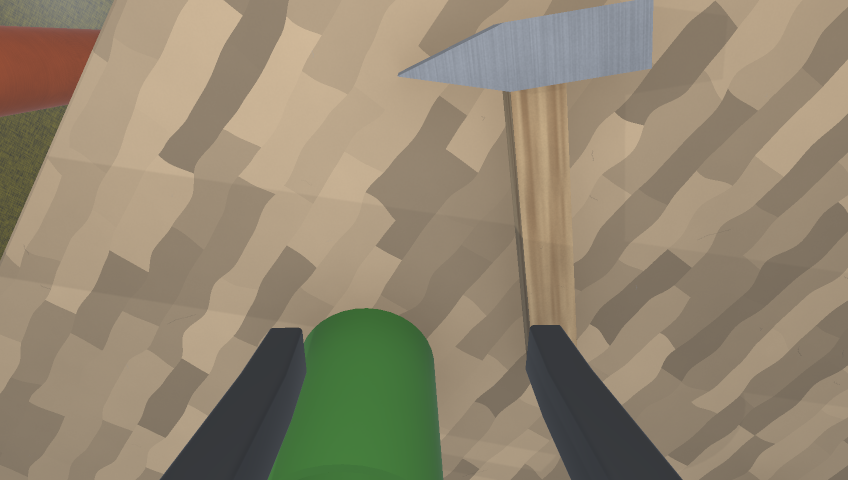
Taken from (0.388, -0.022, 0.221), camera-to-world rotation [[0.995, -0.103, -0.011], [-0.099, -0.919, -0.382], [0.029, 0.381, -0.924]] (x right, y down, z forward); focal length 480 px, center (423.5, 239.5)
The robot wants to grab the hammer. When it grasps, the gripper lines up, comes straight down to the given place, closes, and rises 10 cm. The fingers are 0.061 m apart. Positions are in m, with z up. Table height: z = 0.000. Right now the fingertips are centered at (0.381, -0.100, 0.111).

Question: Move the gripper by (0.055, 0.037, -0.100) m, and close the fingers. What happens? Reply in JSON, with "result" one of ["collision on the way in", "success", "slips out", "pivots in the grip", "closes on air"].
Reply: {"result": "success"}

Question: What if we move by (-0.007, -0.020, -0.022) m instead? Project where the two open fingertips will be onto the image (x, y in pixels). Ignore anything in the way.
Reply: (310, 363) and (493, 361)

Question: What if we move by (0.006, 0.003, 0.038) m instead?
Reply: (292, 450) and (601, 444)

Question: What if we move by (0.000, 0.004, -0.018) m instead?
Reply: (313, 306) and (514, 304)

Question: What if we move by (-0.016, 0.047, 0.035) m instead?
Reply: (113, 250) and (475, 248)

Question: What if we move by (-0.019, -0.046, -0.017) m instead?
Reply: (286, 437) and (464, 434)

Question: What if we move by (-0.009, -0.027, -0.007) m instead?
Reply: (297, 414) and (495, 410)

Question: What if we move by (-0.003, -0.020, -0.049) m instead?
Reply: (333, 318) and (492, 316)

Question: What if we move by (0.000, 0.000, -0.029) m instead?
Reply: (322, 298) and (507, 296)
